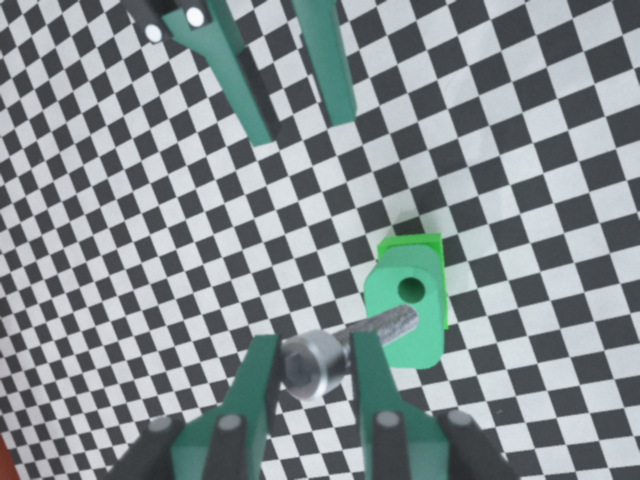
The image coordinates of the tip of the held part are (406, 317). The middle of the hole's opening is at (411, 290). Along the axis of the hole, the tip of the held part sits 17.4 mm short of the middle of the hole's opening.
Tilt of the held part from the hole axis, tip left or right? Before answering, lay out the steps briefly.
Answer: Tip at (406, 317)
50 mm back along its center line: (345, 347)
If it were straight, that would be at (391, 371)
The difference has a component of 51.7 px left
At about 3.09 px/mm, that's 51.7 / 3.09 = 16.7 mm
Its tail end leans asin(16.7 / 50) = 20° that way, so its tip points right
Final answer: Right
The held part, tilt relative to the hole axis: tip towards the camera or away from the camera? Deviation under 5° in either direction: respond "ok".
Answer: ok
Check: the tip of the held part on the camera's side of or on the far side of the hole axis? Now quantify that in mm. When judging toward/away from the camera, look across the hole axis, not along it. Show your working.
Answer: Tip at (406, 317), hole at (411, 290)
Gap along the axis ≈ 17.4 mm
Pushed straight in, it lands at (410, 304)
Its miss has a component of 13.4 px away from the camera
Scale that way ≈ 1.99 px/mm
Offset = 13.4 / 1.99 = 6.7 mm
Final answer: 6.7 mm to the far side
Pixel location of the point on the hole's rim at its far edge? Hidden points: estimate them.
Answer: (407, 303)
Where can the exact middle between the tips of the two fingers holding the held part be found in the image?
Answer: (316, 350)
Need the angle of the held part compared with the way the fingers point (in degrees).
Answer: 37
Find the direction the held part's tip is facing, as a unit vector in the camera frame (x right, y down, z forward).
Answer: [0.59, -0.04, 0.81]
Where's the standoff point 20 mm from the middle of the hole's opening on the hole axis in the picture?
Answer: (407, 303)
